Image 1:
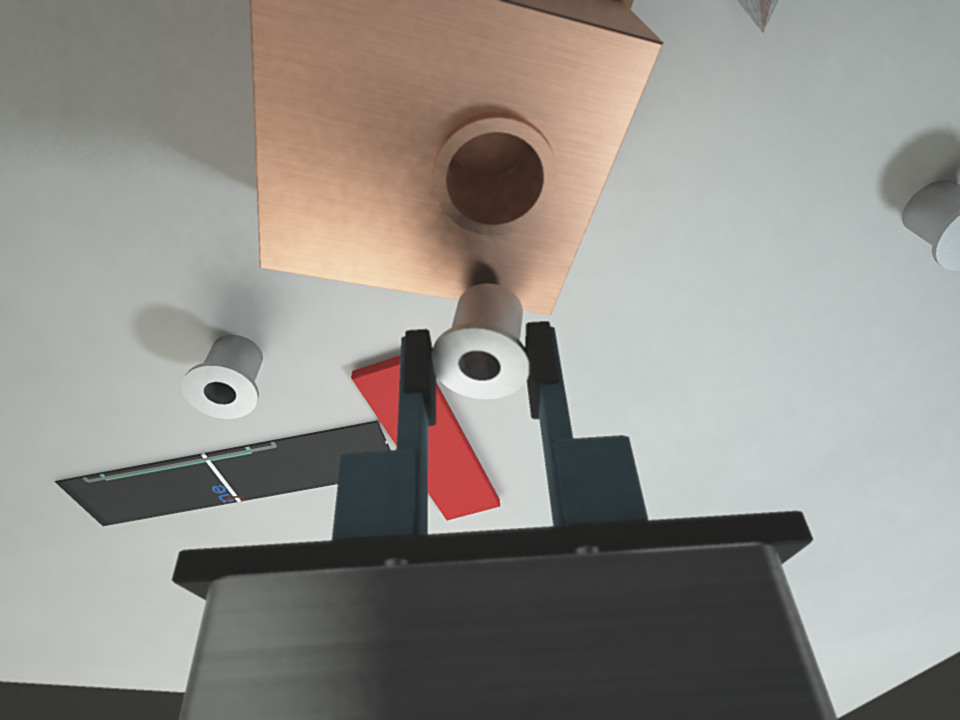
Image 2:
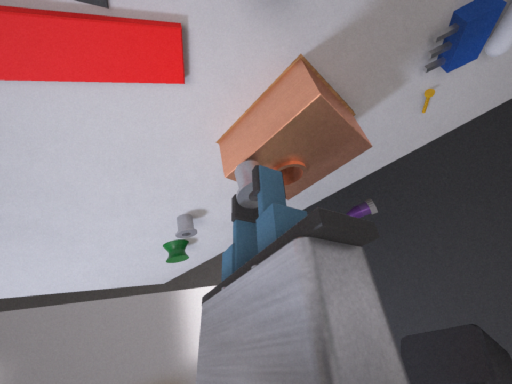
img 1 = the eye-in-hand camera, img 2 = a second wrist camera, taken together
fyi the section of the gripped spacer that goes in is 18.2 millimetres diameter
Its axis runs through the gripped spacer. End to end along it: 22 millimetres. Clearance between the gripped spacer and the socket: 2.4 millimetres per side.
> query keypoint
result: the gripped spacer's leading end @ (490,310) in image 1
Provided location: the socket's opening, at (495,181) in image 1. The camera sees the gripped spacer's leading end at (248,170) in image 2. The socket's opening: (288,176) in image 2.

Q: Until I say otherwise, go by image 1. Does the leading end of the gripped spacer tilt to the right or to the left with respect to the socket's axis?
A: right

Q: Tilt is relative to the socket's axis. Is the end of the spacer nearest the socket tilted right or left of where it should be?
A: right

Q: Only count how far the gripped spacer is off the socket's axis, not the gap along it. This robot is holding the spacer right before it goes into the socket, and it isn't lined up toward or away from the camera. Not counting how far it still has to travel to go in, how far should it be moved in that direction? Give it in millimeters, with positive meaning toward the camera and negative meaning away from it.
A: +35.7 mm

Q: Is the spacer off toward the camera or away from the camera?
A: away from the camera
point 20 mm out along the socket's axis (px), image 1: (501,225)
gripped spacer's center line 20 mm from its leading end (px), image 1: (480,361)
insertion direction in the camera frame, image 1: [-0.04, -0.69, 0.72]
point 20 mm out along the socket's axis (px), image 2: (295,199)
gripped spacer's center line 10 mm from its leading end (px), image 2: (252,181)
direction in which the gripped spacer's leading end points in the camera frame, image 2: [-0.27, -0.72, 0.63]
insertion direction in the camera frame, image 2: [-0.20, -0.83, 0.52]
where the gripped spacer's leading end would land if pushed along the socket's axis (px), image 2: (247,167)
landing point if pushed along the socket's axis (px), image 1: (489,303)
